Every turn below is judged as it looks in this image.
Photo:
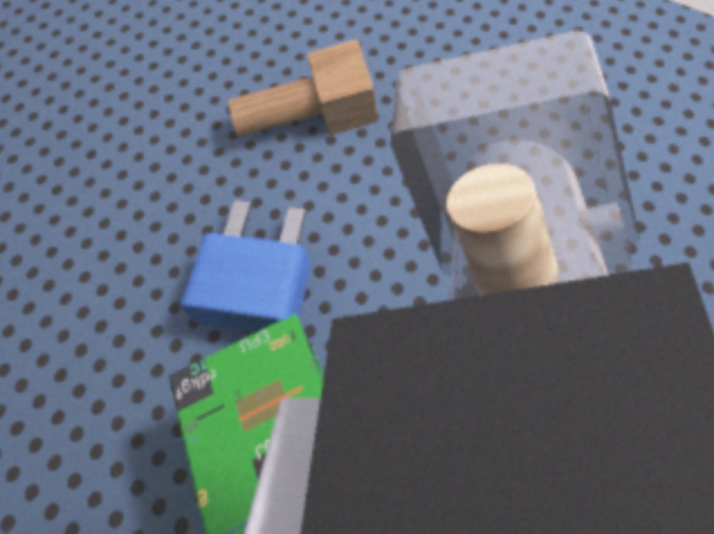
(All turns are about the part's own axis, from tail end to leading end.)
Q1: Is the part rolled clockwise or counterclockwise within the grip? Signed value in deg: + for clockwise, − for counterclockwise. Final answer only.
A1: -14
